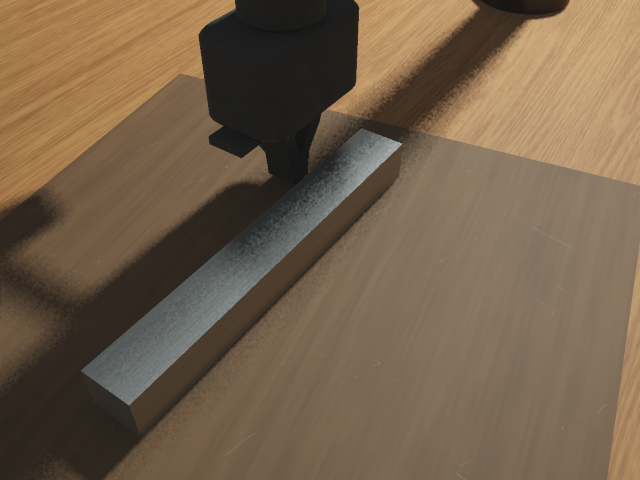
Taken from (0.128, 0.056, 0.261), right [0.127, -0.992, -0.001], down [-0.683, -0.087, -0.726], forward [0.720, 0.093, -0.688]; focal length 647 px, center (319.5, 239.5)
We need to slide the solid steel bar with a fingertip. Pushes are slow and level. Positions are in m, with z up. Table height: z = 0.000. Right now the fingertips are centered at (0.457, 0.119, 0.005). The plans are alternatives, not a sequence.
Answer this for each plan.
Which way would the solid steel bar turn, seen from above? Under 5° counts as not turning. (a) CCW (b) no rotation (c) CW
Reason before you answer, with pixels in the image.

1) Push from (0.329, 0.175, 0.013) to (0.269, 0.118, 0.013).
Center of mass: (271, 254)
Path: (137, 305) to (220, 424)
Looking along the push, its line passes 0.075 m right of the center of mass.
Pushing on the right turns it counterclockwise.
Answer: a

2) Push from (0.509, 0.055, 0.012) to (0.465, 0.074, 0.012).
Center of mass: (271, 254)
Path: (392, 124) to (359, 161)
The line of the push goes through the center of mass.
That leaves almost no lever to turn it.
Answer: b

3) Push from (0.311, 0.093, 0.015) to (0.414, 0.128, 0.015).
Center of mass: (271, 254)
Path: (292, 349) to (260, 202)
The line of the push goes through the center of mass.
That leaves almost no lever to turn it.
Answer: b
